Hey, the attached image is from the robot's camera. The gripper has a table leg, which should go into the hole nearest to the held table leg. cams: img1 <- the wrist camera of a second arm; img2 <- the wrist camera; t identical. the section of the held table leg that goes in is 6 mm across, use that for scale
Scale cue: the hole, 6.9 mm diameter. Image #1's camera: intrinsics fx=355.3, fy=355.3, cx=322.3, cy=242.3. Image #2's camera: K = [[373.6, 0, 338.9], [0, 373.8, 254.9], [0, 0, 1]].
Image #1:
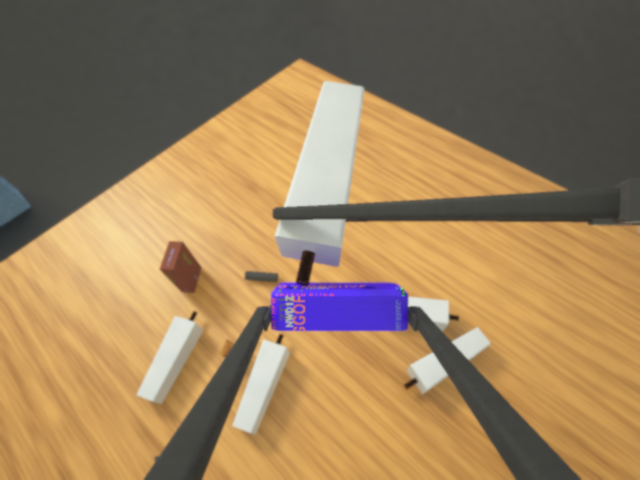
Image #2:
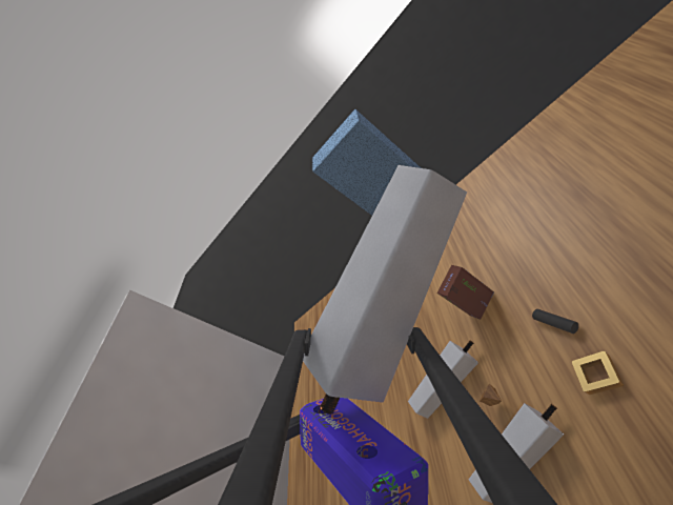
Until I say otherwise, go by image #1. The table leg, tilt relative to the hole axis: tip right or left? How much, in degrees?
13° left

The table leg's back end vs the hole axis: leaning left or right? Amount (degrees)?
13° right

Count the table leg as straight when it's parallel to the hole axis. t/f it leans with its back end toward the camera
false

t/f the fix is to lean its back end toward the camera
true
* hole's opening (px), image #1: (293, 287)
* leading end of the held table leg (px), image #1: (302, 284)
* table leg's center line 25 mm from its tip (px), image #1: (314, 229)
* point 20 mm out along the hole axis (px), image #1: (293, 238)
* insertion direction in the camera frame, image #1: [0.00, 1.00, 0.04]
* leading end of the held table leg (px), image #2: (326, 409)
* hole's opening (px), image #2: (321, 409)
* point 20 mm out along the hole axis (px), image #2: (320, 361)
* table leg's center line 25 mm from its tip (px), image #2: (352, 353)
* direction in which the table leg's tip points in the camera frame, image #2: [-0.40, 0.91, 0.09]
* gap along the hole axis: 1.3 mm
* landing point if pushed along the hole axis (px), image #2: (326, 412)
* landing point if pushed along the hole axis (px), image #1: (302, 287)

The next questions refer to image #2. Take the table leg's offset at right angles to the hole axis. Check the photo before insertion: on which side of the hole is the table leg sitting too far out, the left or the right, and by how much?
The right, 1.9 mm

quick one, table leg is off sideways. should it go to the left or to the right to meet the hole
to the left

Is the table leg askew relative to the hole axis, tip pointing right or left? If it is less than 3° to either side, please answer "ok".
left
